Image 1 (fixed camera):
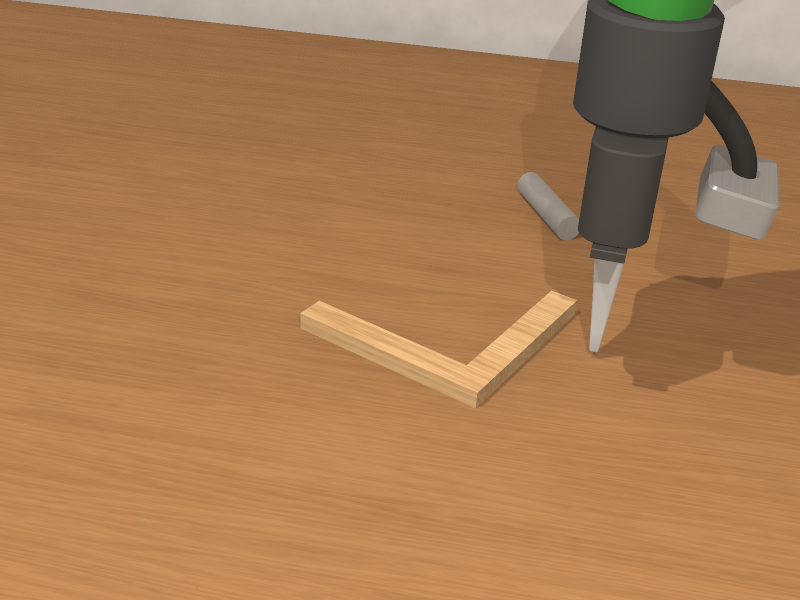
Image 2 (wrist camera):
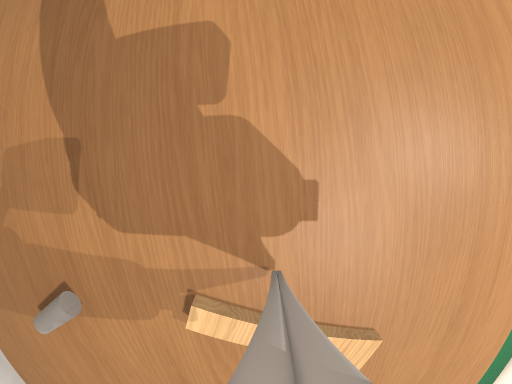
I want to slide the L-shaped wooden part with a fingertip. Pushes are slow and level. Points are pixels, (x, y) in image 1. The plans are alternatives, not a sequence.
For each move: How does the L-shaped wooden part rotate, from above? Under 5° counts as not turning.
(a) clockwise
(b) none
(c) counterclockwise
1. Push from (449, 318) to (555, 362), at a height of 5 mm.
a
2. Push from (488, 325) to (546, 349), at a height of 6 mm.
a
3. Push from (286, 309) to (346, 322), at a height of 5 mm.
b
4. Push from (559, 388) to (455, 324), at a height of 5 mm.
c
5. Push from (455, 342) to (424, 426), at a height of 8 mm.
b
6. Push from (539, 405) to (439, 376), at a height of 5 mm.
a
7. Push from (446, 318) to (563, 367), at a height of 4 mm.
a
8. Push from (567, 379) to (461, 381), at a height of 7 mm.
a
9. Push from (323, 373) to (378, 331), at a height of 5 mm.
a
